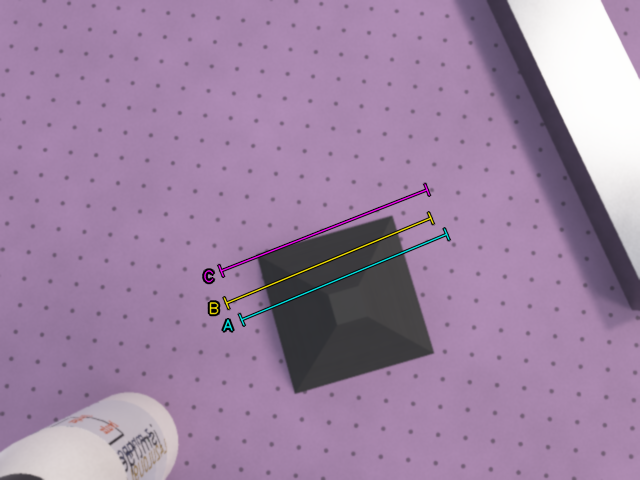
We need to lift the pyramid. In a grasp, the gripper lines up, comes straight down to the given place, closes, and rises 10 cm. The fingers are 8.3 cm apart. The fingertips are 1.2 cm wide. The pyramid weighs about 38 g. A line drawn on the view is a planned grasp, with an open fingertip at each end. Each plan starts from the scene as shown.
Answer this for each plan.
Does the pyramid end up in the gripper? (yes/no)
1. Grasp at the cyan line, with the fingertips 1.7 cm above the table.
no
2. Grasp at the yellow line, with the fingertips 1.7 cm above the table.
no
